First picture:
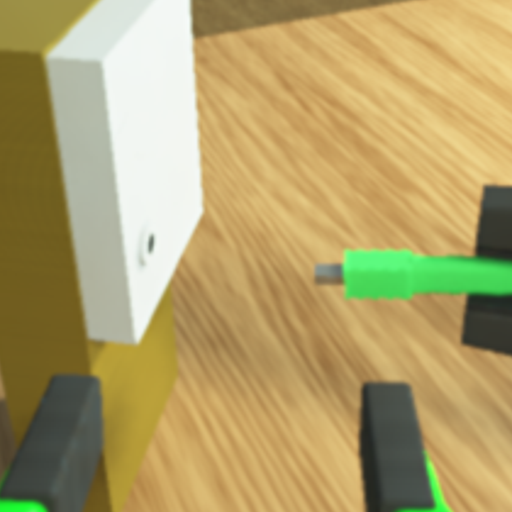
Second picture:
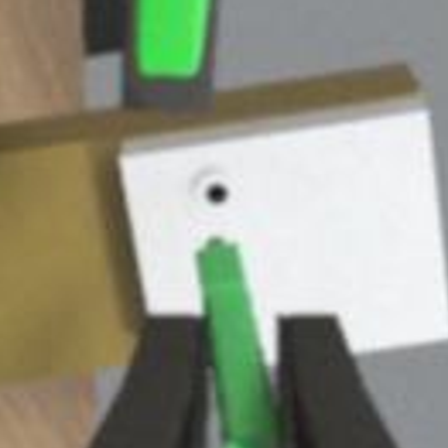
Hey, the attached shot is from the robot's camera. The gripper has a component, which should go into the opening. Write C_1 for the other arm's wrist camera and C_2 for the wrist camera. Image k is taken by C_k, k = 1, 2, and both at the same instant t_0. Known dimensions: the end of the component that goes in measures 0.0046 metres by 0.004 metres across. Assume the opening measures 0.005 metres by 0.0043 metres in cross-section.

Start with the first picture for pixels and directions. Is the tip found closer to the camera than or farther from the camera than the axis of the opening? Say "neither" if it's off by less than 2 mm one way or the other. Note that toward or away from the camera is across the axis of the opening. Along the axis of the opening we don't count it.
Closer
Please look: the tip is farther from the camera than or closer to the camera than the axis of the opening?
Closer
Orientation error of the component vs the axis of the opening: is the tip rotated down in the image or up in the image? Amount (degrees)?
6° down
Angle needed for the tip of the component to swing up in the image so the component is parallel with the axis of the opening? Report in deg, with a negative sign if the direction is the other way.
+6
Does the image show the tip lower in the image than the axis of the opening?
Yes
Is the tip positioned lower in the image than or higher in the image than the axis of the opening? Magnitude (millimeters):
3 mm lower
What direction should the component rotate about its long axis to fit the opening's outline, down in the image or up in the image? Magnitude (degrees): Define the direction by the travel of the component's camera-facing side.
Unclear from this view: somewhere between 22° up and 15° down. A closer look or another angle would help.
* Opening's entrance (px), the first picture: (151, 243)
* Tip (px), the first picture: (315, 274)
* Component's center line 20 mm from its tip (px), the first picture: (421, 274)
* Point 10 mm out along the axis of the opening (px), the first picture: (199, 248)
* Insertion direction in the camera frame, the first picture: [-0.98, -0.10, 0.16]
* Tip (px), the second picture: (216, 245)
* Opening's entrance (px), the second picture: (216, 194)
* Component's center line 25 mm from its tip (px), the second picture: (231, 324)
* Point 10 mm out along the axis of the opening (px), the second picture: (217, 213)
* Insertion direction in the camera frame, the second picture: [-0.03, -0.28, 0.96]
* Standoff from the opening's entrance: 34 mm
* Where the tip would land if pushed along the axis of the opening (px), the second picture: (214, 173)
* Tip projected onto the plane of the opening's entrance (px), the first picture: (144, 256)
